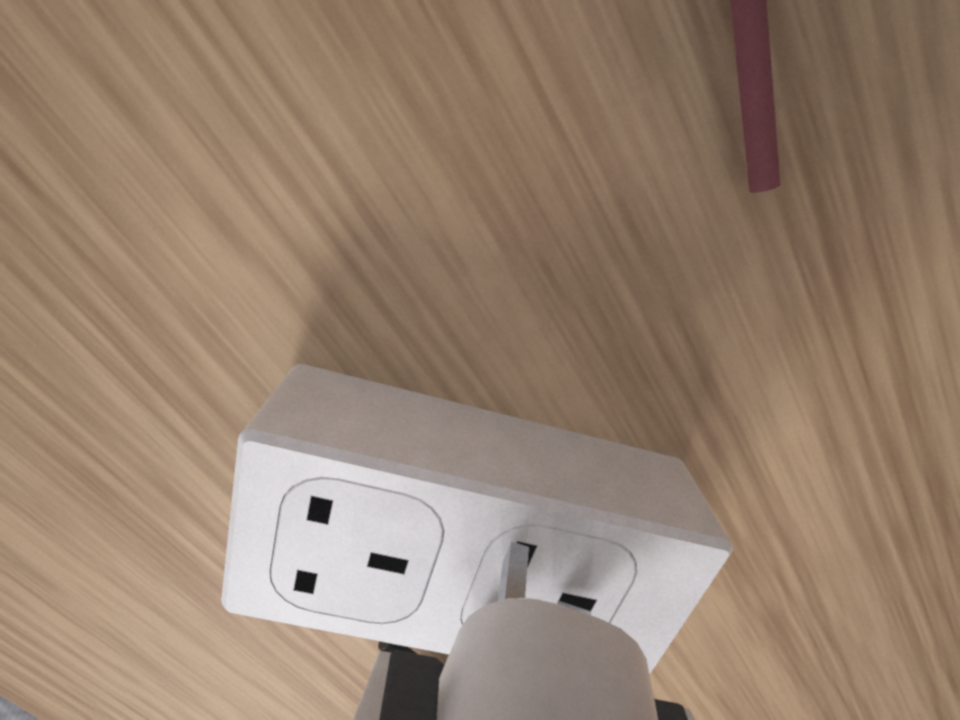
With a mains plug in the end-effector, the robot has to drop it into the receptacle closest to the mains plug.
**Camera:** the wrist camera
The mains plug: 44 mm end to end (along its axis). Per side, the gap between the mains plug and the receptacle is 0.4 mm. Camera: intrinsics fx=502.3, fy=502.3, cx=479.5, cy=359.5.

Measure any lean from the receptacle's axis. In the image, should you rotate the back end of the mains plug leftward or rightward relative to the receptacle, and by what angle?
Rightward, 7°
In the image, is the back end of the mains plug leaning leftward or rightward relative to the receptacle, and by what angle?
Leftward, 7°
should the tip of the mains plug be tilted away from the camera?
no
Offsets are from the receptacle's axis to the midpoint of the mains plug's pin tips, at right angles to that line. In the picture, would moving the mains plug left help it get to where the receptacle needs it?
No
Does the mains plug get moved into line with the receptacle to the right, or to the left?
right
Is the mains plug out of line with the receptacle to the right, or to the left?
left
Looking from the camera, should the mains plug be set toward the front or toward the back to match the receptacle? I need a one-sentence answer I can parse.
It should be set toward the back.
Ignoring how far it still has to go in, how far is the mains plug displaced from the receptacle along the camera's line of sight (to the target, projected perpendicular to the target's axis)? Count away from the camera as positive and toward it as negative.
-1.1 mm
